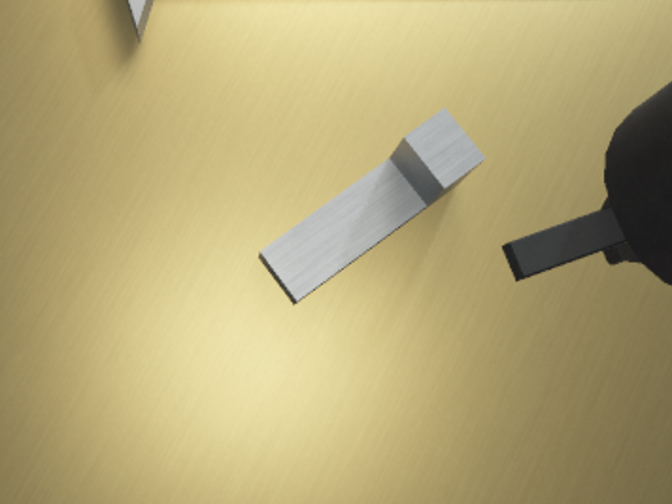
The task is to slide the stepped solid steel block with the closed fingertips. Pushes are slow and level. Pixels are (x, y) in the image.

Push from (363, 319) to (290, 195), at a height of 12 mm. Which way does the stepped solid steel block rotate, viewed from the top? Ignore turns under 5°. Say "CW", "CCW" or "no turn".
CW
